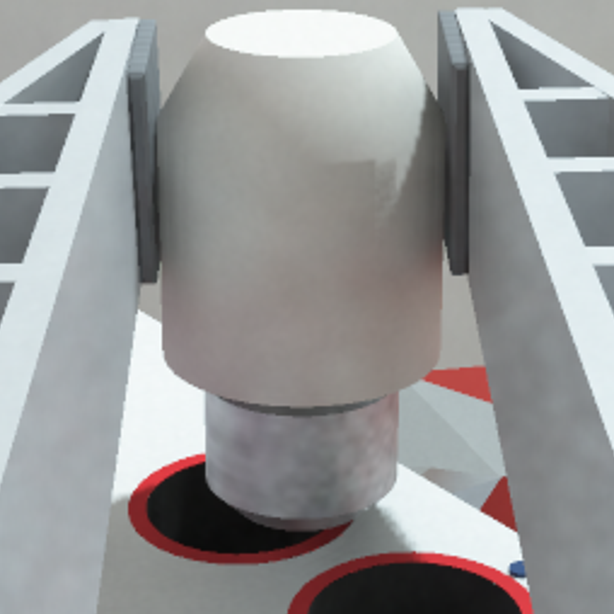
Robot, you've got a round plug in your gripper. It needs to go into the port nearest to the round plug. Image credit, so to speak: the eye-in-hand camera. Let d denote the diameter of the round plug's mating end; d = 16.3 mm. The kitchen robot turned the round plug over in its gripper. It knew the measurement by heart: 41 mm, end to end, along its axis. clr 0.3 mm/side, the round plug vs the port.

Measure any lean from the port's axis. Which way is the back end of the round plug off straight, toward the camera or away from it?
Away from the camera, by 2°.

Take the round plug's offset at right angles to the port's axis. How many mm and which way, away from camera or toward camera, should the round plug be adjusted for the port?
1.7 mm away from the camera.

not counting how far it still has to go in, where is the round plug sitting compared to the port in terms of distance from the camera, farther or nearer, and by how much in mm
nearer, 1.7 mm

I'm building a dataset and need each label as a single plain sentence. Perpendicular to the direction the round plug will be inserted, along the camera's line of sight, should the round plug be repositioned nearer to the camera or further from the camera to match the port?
It should be repositioned further from the camera.

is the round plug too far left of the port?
no
